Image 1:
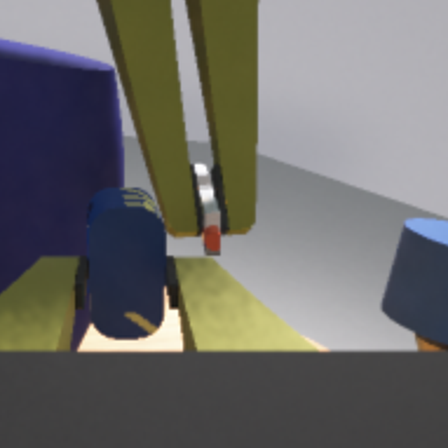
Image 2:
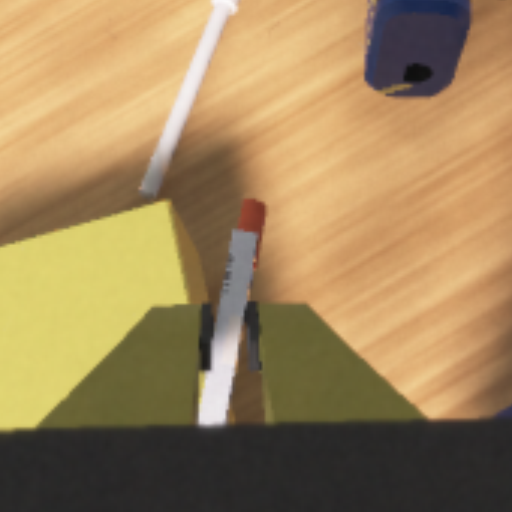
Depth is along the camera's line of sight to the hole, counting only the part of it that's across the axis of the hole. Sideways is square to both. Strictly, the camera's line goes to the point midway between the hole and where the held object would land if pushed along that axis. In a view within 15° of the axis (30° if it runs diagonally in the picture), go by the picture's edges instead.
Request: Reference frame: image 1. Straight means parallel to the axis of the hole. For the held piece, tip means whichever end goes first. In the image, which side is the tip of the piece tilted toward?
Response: Left
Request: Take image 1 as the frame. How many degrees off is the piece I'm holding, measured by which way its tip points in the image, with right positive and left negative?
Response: -4.9°
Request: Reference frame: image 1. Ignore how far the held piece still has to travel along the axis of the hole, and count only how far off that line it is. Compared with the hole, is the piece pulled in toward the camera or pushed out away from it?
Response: Pushed out
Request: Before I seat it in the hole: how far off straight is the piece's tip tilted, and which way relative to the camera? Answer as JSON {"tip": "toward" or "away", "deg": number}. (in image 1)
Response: {"tip": "toward", "deg": 2.6}
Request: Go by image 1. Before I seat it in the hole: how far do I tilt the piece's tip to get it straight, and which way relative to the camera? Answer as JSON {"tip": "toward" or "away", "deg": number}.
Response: {"tip": "away", "deg": 2.6}
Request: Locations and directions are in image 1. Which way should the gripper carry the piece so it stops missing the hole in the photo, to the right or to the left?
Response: It should carry it to the left.
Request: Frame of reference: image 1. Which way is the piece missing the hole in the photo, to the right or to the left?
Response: It's missing it to the right.
